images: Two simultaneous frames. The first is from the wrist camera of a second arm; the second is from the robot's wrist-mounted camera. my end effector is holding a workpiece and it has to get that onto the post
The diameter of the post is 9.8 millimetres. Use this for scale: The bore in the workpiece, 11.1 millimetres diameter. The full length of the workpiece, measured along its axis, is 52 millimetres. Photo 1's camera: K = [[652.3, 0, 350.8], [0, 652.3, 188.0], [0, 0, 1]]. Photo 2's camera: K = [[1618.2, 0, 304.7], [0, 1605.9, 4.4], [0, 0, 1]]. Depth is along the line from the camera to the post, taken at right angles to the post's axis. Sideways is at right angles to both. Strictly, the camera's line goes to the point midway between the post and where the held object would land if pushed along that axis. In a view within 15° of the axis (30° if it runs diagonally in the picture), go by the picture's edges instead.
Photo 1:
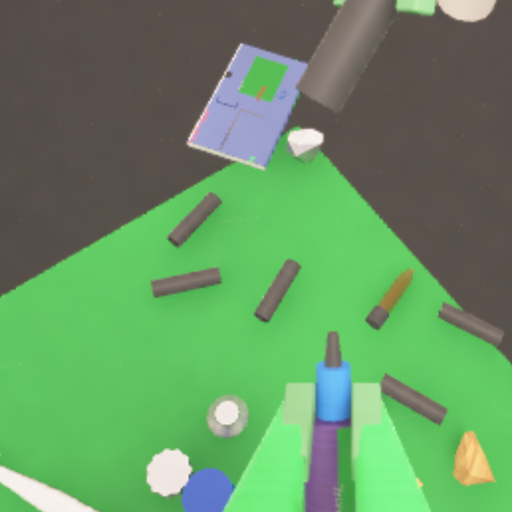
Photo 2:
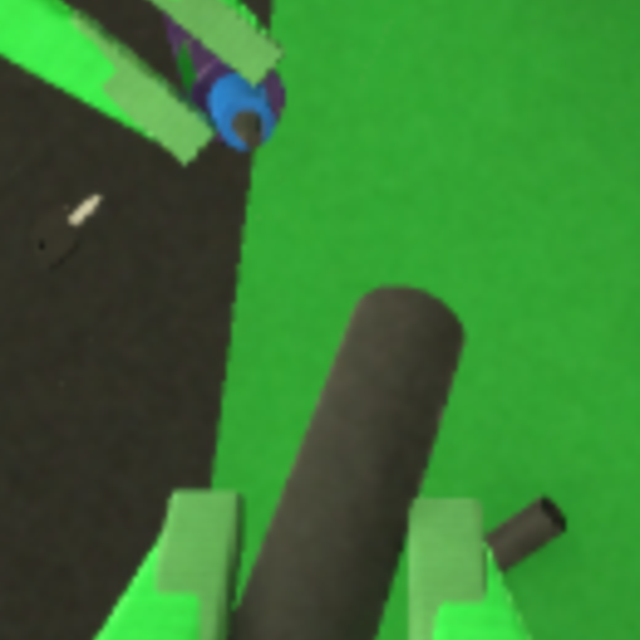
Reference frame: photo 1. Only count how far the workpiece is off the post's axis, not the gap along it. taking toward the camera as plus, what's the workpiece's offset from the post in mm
-11.3 mm
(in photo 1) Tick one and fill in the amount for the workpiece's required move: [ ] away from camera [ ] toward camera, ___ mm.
Toward camera, 11.3 mm
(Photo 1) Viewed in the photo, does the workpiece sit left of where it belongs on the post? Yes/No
Yes
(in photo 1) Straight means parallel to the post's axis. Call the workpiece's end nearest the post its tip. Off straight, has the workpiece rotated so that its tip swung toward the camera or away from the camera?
Away from the camera
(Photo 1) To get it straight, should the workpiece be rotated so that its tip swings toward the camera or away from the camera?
Toward the camera
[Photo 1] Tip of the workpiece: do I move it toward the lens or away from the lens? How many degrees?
Toward the lens, 8.4°
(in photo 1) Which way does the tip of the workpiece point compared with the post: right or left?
Left
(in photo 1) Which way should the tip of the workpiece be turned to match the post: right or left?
Right
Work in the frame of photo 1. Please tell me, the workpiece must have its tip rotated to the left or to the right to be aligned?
To the right.
